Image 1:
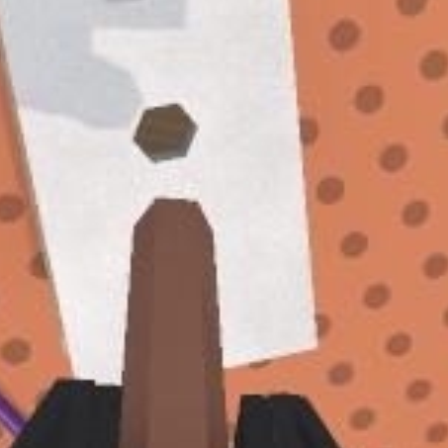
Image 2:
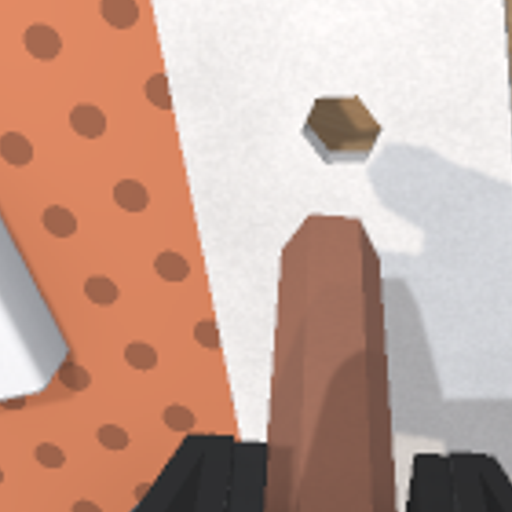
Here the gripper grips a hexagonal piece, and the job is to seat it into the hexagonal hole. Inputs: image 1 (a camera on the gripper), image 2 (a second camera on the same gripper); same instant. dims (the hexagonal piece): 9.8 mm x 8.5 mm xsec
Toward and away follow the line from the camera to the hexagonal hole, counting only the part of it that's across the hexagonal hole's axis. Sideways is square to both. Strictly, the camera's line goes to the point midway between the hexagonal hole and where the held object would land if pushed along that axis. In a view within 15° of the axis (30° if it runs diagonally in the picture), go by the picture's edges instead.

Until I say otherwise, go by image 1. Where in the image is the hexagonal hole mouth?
[165, 133]

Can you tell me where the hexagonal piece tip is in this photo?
[173, 229]

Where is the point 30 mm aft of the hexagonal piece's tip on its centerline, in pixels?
[173, 378]

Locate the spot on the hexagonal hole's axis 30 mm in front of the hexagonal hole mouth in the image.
[207, 219]

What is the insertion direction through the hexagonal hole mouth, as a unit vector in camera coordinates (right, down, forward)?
[-0.20, -0.41, 0.89]

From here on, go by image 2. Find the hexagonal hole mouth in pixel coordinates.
[341, 130]

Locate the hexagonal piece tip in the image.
[330, 254]

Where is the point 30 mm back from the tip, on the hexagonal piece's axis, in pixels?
[330, 437]

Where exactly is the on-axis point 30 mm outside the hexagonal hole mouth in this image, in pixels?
[289, 254]

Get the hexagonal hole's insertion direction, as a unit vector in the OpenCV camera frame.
[0.16, -0.47, 0.87]

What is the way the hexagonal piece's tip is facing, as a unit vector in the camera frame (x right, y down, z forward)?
[-0.02, -0.45, 0.89]

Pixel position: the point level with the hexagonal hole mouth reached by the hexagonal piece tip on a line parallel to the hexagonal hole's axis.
[376, 127]

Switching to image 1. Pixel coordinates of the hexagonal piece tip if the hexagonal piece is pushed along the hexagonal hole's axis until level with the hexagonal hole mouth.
[136, 140]

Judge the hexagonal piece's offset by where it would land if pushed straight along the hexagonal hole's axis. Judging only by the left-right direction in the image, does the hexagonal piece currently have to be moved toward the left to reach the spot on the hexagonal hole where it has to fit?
No

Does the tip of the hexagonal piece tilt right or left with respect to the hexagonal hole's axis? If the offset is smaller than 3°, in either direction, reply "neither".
right

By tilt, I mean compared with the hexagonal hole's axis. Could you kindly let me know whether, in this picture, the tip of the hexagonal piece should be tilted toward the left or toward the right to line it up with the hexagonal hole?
The tip should be tilted toward the left.

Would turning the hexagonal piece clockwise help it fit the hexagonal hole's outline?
No.

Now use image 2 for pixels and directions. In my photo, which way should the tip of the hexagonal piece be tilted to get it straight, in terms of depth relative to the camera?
Toward the camera

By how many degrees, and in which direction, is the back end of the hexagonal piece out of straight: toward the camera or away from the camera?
5°, toward the camera

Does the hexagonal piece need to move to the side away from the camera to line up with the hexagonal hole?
Yes

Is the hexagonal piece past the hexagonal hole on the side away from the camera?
No
